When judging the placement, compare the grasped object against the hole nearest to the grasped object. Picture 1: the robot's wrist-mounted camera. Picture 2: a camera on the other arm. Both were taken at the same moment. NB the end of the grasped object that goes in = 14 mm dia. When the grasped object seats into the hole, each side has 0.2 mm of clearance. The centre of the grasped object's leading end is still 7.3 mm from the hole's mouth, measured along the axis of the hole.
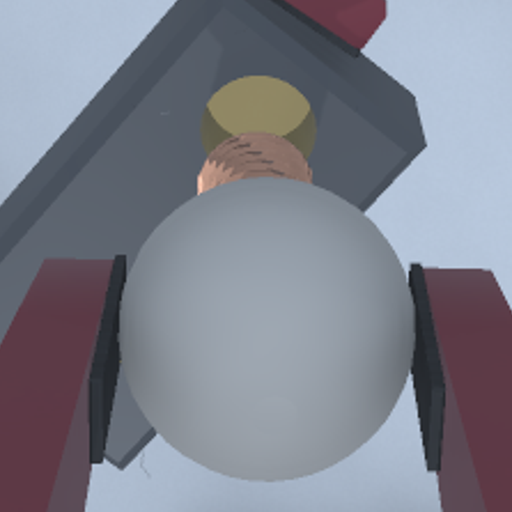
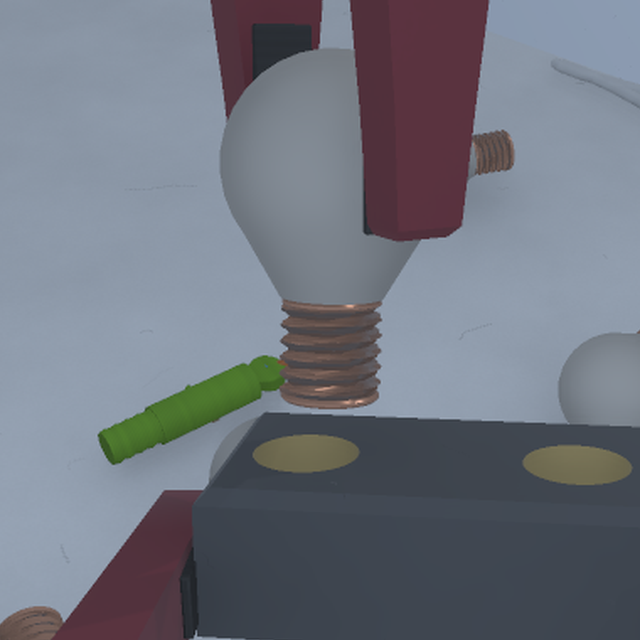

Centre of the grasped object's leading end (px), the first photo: (255, 180)
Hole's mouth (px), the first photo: (258, 130)
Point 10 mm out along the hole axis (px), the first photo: (257, 162)
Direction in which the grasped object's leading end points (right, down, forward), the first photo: [-0.05, -0.36, 0.93]
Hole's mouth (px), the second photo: (306, 452)
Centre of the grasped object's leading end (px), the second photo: (329, 397)
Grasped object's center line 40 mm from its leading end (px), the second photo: (336, 101)
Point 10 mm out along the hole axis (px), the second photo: (305, 382)
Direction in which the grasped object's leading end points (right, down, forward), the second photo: [-0.03, 0.99, 0.15]
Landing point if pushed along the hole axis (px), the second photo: (330, 448)
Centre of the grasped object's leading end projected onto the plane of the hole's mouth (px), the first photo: (255, 156)

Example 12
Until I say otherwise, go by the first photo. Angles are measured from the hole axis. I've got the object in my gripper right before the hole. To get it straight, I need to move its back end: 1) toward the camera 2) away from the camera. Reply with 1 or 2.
1

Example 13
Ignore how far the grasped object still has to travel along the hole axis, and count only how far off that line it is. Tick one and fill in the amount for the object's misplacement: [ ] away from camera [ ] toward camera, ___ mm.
Away from camera, 3.6 mm

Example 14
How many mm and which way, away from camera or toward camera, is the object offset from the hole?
3.6 mm away from the camera.

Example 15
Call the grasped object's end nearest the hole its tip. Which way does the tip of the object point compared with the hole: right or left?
Left

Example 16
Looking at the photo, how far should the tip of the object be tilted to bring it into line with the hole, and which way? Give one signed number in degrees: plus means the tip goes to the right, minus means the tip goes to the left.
3°
